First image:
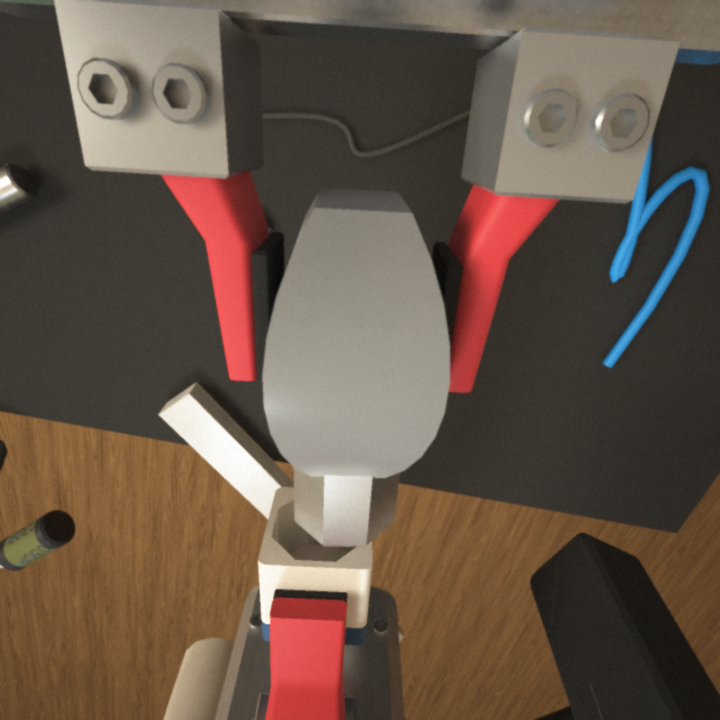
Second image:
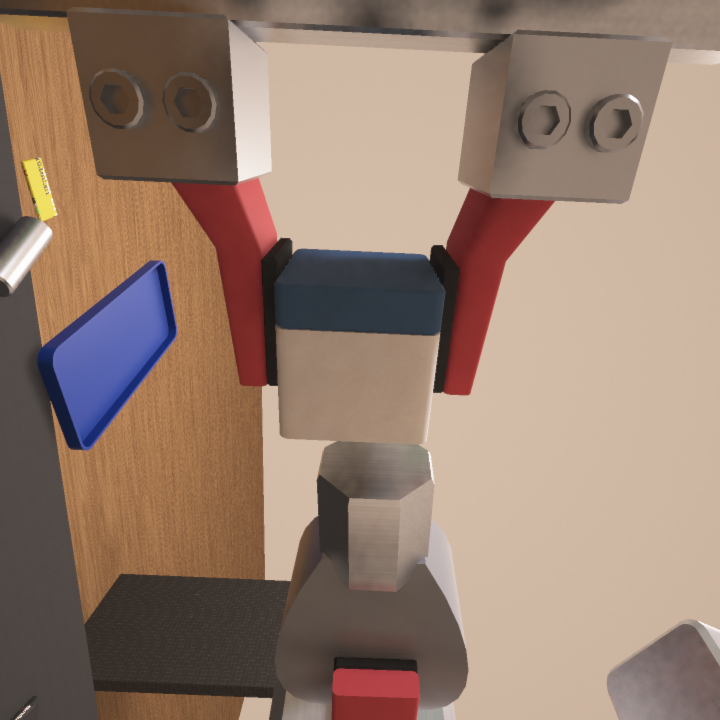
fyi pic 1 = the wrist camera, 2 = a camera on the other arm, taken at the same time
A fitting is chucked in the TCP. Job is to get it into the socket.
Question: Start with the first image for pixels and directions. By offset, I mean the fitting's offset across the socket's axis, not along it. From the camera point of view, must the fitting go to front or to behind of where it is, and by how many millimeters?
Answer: To behind, 4.2 mm

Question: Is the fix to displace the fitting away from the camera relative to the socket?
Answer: Yes

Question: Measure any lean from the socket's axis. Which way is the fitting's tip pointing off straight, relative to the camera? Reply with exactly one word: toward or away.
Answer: away

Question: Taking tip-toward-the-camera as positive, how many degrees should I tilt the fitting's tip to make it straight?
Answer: 2.3 degrees

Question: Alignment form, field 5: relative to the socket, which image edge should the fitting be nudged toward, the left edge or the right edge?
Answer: Left edge

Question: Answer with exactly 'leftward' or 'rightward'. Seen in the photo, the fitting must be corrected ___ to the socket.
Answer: leftward

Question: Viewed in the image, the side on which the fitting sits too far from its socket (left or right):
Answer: Right
